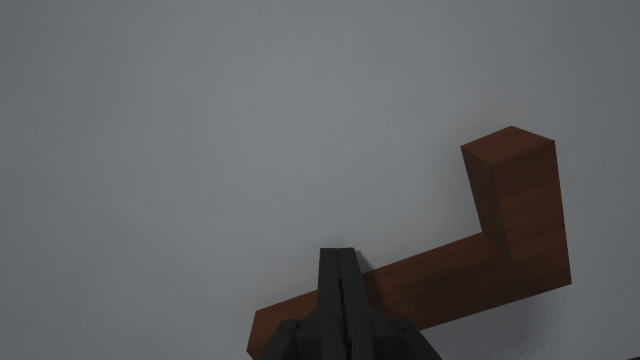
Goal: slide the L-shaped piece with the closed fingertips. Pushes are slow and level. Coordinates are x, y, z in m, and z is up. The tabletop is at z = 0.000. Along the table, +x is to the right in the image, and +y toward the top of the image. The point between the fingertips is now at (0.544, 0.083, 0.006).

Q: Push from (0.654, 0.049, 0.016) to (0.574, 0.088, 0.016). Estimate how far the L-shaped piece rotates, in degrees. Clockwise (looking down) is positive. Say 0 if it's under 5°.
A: -17
